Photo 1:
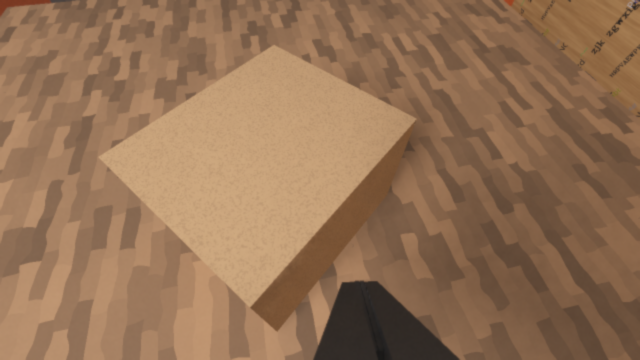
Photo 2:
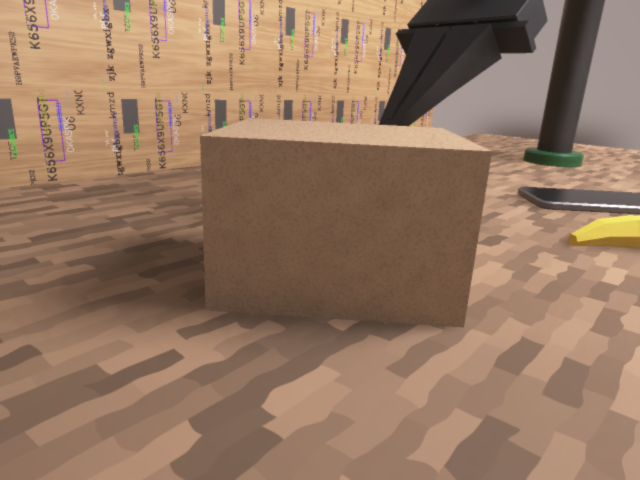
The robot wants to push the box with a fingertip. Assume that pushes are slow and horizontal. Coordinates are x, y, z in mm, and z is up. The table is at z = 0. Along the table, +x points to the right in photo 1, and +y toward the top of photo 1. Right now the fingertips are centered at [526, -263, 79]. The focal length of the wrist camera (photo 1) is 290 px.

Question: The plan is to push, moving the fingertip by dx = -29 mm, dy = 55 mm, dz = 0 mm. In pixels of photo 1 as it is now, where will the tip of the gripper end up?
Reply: [295, 176]

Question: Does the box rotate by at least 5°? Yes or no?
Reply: No

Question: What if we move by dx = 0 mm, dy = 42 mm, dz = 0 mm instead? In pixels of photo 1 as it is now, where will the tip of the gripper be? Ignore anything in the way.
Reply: [352, 198]

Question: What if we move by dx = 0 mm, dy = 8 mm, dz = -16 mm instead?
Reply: [353, 277]

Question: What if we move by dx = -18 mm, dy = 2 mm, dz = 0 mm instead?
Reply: [316, 282]

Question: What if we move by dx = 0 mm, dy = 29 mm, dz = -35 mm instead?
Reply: [348, 248]

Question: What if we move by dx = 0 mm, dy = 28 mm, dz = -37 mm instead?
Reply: [347, 251]

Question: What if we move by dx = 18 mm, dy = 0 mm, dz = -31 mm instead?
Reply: [387, 302]

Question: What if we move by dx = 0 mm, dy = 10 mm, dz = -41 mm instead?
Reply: [348, 286]
